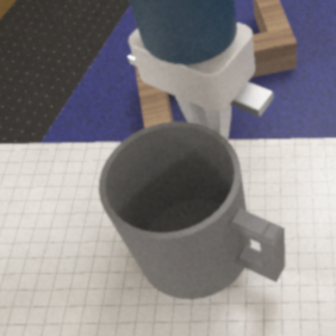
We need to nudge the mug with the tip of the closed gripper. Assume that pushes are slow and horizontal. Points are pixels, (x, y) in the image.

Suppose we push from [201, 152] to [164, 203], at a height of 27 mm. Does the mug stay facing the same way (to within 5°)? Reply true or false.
false
